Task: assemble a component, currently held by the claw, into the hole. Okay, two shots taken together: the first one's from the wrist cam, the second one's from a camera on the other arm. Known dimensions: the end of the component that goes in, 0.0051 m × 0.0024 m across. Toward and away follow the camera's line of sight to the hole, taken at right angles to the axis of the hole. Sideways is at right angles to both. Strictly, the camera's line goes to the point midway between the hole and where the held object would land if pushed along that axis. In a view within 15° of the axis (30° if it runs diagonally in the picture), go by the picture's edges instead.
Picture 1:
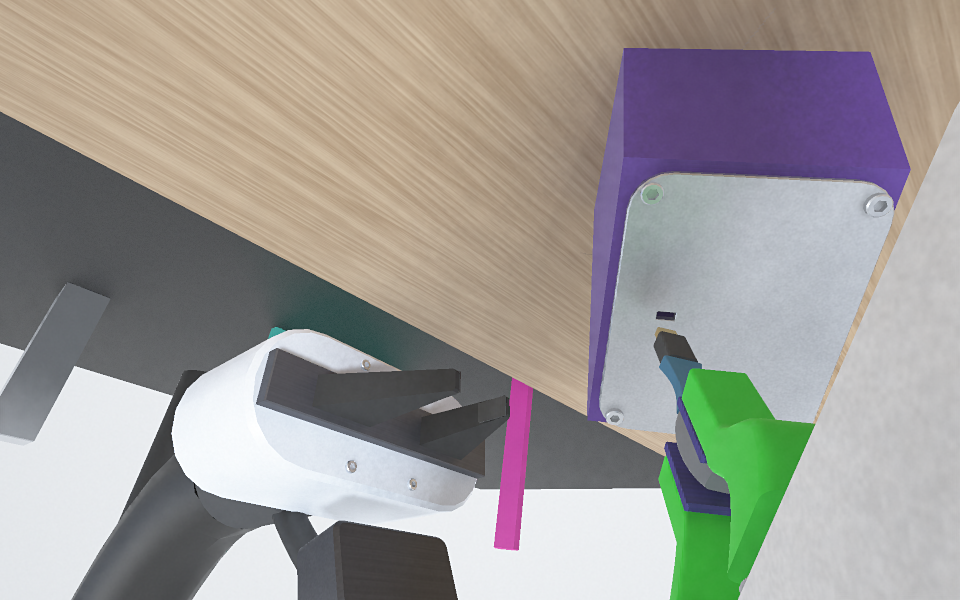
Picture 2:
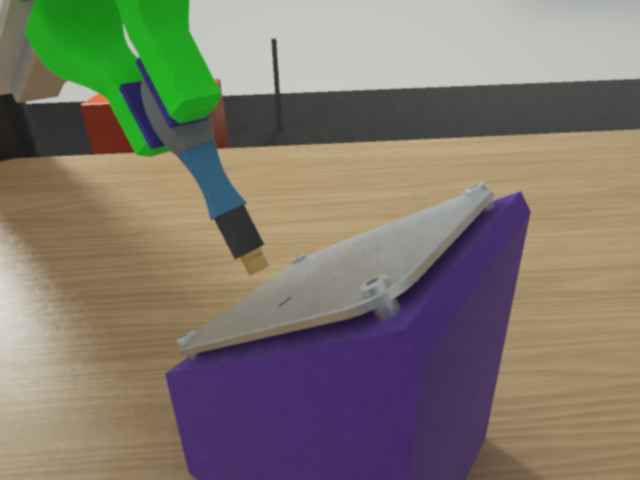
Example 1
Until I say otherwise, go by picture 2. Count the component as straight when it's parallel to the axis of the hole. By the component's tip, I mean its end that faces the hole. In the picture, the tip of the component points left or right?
left
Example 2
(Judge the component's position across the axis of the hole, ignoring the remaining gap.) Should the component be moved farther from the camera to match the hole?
Yes
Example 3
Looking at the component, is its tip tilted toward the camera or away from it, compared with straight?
toward
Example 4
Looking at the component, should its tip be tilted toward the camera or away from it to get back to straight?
away
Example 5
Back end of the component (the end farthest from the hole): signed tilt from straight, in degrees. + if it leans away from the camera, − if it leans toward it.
3°
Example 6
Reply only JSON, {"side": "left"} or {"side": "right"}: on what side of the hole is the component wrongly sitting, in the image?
{"side": "left"}
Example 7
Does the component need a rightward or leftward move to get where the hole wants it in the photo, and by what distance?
Rightward, 1.8 mm
